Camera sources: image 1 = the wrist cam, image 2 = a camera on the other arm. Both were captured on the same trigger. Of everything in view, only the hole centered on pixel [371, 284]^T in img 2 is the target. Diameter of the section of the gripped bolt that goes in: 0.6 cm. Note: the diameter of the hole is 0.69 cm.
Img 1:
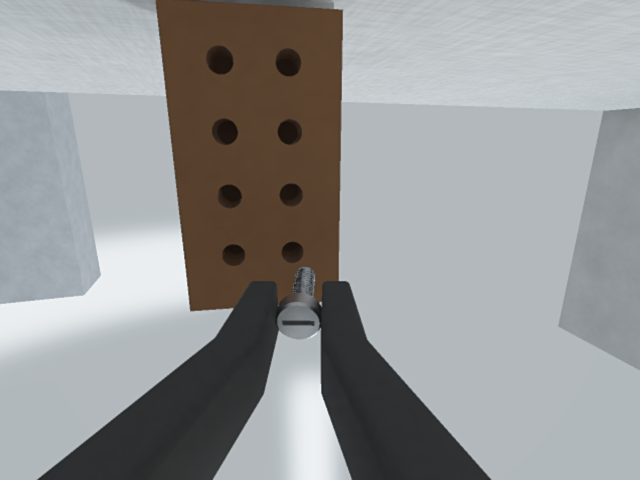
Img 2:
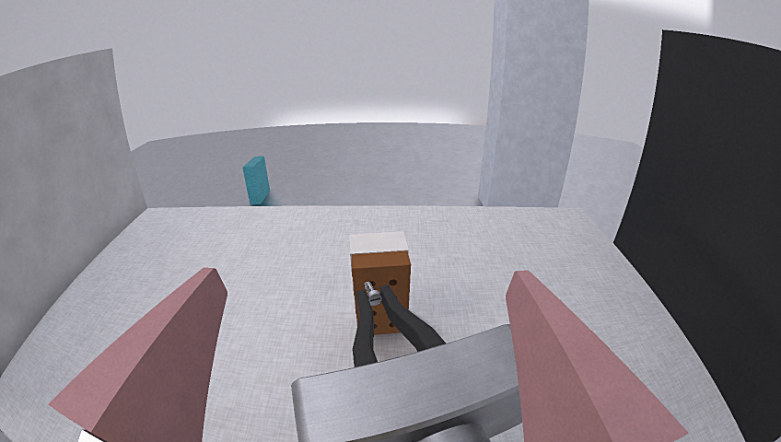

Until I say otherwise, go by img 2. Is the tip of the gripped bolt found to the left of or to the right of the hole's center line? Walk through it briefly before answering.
Tip at (367,284), hole at (371,284)
Gap along the axis ≈ 6.0 mm
Pushed straight in, it lands at (367,279)
Its miss has a component of 3.8 px to the left
Scale that way ≈ 1.23 px/mm
Offset = 3.8 / 1.23 = 3.1 mm
Final answer: Left
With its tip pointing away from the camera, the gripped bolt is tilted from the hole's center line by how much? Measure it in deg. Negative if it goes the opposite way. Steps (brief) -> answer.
Tip at (367,284)
20 mm back along its center line: (374,298)
If it were straight, that would be at (369,302)
The difference has a component of 3.1 px nearer to the camera
At about 0.95 px/mm, that's 3.1 / 0.95 = 3.3 mm
Its tail end leans asin(3.3 / 20) = 9° that way, so its tip points further from the camera
Final answer: 9
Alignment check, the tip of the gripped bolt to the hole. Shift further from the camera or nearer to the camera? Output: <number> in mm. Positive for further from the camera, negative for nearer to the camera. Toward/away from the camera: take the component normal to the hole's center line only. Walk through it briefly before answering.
Img 2: tip at (367,284), hole at (371,284)
Img 1: tip at (305,274), hole at (292,252)
Let g be the gap along the axis, d the offset away from img 2's camera, and s the offset to the right in img 2
s ≈ -3.1 mm
In img 2 it looks -0.1 mm out along the axis: 0.67 g + 0.74 d + 0.01 s = -0.1
In img 1 it looks 7.5 mm out along the axis: 0.31 g - 0.93 d - 0.2 s = 7.5
Solving: g = 5.9 mm, d = -5.4 mm
Final answer: 5.4
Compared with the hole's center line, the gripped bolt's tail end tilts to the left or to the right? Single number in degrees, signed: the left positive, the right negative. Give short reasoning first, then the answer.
Tip at (367,284)
20 mm back along its center line: (374,298)
If it were straight, that would be at (369,302)
The difference has a component of 5.5 px to the right
At about 1.35 px/mm, that's 5.5 / 1.35 = 4.1 mm
Its tail end leans asin(4.1 / 20) = 12° that way, so its tip points to the left
Final answer: -12
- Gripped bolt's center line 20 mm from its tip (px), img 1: (299,317)
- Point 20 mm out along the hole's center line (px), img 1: (299,276)
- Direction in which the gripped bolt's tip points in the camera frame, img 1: [0.04, -0.43, 0.90]
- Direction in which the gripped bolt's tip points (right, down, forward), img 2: [-0.31, -0.33, 0.89]
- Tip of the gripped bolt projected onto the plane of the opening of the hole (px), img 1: (303,267)
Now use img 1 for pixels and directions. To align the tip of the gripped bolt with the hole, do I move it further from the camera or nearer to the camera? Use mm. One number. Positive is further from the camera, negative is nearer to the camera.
-6.0
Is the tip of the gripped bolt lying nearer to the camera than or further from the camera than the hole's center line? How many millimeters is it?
Further, 6.0 mm
